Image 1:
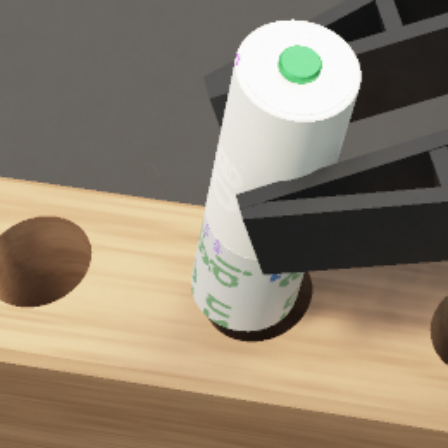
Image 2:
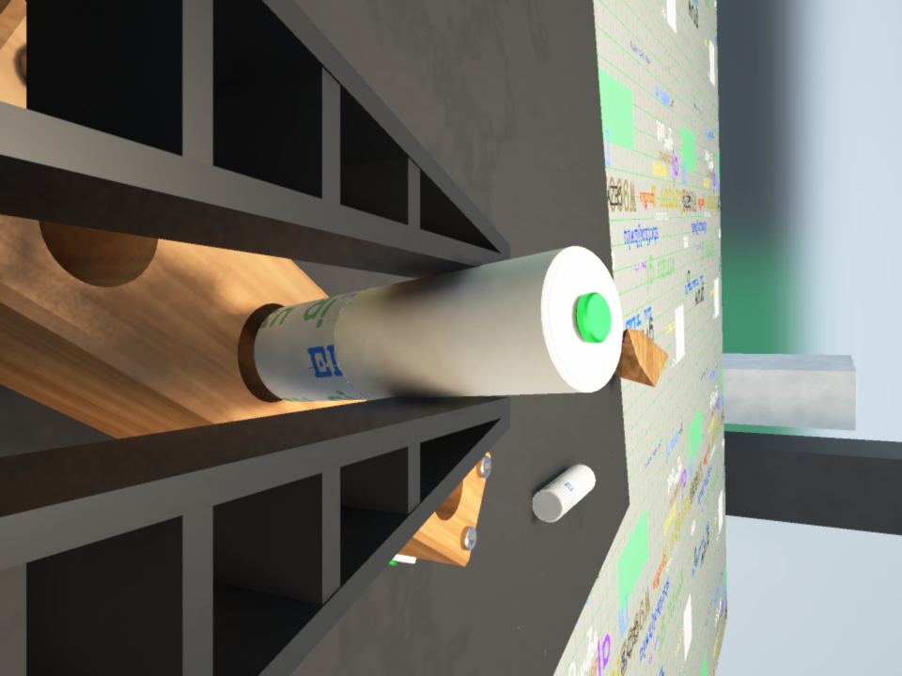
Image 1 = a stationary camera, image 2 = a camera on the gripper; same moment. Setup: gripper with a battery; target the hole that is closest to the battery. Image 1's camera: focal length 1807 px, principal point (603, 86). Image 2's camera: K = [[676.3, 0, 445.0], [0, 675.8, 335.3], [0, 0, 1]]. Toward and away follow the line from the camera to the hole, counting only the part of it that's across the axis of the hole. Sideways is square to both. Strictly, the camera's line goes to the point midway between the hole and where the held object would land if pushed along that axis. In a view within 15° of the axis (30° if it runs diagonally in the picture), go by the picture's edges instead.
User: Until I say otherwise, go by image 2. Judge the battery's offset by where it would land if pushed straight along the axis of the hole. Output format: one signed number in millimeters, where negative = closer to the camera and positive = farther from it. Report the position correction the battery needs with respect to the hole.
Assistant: -1.4
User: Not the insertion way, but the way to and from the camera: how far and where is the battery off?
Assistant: 1.4 mm too far from the camera
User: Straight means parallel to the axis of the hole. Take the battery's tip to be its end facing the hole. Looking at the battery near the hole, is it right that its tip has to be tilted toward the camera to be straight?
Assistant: Yes
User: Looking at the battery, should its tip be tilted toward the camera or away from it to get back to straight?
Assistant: toward
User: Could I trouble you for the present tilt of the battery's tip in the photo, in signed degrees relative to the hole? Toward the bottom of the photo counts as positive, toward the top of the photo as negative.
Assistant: +4°
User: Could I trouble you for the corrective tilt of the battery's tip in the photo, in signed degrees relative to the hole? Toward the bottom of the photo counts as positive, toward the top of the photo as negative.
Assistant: -4°
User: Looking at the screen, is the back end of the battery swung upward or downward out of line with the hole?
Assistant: upward
